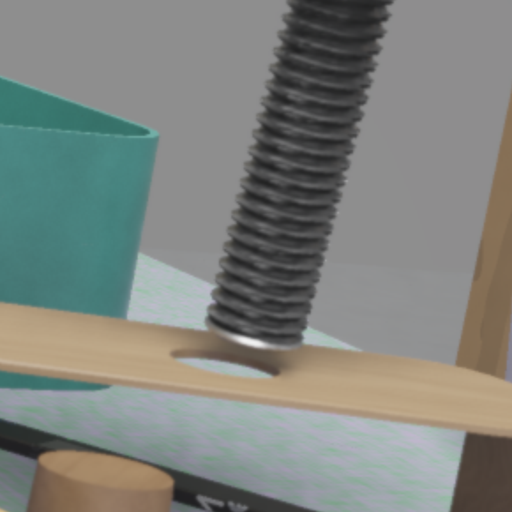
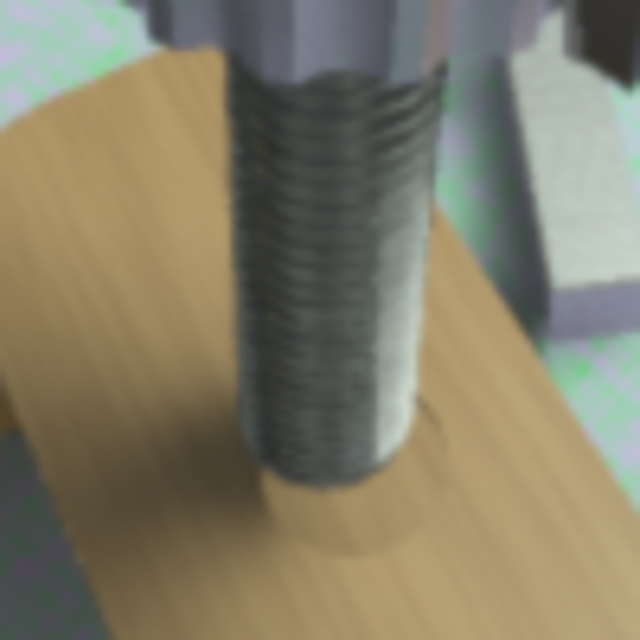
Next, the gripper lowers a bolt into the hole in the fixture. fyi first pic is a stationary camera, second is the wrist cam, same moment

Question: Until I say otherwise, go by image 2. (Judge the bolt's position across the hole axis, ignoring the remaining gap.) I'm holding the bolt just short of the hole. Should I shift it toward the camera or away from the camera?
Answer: I should shift it toward the camera.
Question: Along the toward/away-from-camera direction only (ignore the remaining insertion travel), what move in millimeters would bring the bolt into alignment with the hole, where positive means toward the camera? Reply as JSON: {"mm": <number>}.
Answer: {"mm": 4}
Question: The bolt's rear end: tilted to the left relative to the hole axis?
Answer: No
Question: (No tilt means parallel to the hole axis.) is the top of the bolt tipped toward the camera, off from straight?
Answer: no
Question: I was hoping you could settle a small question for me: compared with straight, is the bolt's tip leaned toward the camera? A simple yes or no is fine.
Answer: Yes
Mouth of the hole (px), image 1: (224, 363)
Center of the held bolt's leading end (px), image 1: (252, 335)
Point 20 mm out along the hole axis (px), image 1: (244, 261)
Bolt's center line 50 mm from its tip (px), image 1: (318, 84)
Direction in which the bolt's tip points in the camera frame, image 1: [-0.20, 0.92, 0.32]
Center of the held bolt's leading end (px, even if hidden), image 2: (324, 413)
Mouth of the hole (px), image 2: (354, 462)
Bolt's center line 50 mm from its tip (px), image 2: (332, 146)
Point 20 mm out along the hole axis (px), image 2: (343, 389)
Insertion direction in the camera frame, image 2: [0.04, 0.62, 0.78]
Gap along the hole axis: 6 mm
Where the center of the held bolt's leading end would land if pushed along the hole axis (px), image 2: (327, 433)
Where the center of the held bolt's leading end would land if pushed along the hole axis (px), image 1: (246, 365)
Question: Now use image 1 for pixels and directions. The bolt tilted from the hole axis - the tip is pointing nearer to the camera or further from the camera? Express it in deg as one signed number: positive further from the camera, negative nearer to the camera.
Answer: 6
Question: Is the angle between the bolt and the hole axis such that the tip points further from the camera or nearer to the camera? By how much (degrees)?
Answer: Further, 6°
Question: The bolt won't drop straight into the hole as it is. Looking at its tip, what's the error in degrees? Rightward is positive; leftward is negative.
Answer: -4°
